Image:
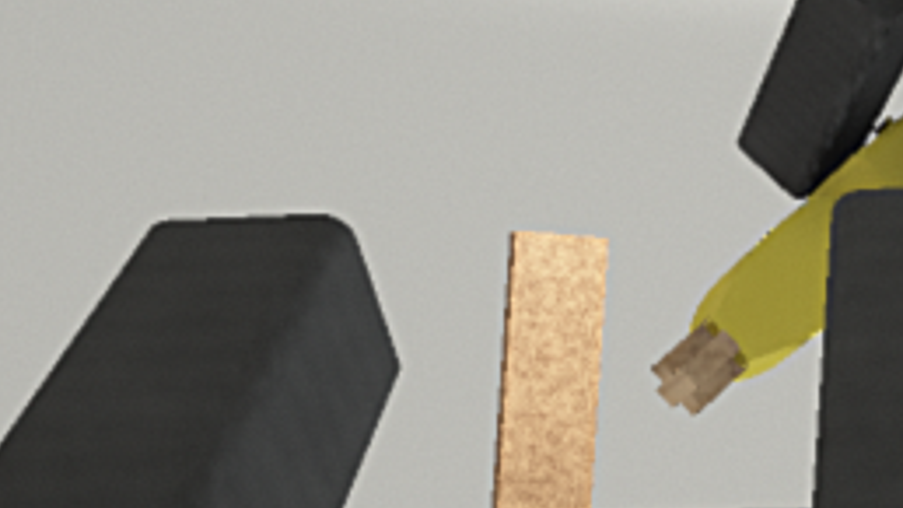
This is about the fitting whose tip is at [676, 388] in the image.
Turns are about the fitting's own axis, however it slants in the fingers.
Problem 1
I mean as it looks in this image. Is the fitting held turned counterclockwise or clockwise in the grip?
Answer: clockwise
